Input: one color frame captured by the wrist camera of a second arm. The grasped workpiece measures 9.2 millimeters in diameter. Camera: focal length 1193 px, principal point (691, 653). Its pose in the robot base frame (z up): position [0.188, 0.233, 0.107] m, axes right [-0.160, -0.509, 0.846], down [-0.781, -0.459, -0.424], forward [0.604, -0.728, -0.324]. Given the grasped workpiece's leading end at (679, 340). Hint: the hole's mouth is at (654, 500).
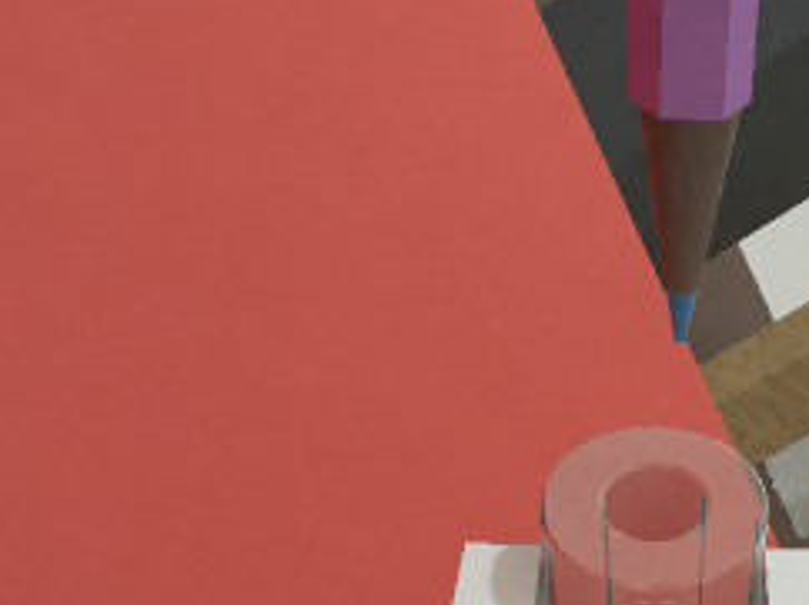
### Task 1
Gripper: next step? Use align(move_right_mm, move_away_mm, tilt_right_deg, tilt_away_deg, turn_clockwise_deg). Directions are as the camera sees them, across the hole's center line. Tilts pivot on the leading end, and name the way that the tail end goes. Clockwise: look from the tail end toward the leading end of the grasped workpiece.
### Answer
align(-2.2, 1.3, -1, -9, 0)
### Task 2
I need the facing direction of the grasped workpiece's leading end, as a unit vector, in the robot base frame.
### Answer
[-0.14, -0.81, -0.57]
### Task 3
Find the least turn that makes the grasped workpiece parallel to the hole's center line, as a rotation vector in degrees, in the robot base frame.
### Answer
[-3, -4, 7]
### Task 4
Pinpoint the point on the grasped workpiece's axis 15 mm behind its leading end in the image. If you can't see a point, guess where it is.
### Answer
(686, 165)
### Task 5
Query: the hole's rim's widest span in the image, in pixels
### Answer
103
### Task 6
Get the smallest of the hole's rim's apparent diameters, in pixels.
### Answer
73
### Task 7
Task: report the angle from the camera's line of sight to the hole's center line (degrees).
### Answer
45
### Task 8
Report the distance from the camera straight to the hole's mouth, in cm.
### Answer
12.1 cm
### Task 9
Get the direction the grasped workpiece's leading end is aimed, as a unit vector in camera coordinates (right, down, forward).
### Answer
[-0.05, 0.73, 0.69]
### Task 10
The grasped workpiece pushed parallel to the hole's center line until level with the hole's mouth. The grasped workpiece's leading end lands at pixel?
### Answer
(675, 510)
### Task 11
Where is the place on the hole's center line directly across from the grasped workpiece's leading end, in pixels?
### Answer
(654, 331)
